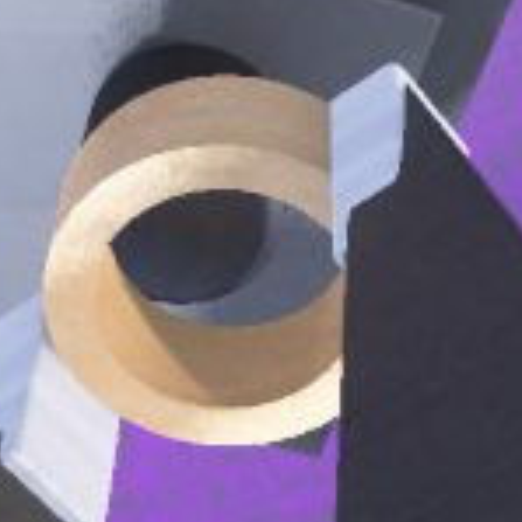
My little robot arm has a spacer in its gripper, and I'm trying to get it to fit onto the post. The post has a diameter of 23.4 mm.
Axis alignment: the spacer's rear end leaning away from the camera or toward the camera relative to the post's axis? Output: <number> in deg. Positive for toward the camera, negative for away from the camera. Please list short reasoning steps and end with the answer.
If it were straight, the spacer would be seen about 31° from end-on
It's seen about 32° from end-on
Its rear end leans 32 - 31 = 1° away from the camera, so its leading end points toward the camera
Answer: -1
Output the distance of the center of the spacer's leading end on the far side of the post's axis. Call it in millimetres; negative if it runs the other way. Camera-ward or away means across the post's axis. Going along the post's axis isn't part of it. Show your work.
Leading end at [230, 225], post at [174, 222]
Gap along the axis ≈ 6.7 mm
Pushed straight on, it lands at [234, 193]
Its miss has a component of 37.2 px toward the camera
Scale that way ≈ 8.13 px/mm
Offset = 37.2 / 8.13 = 4.6 mm
Answer: -4.6
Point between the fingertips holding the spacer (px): [224, 240]
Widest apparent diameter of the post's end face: 182 px
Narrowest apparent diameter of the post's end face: 155 px
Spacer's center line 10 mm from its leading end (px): [226, 279]
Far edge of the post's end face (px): [165, 298]
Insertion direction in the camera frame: [0.02, -0.49, 0.87]
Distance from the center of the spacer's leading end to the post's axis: 7.4 mm
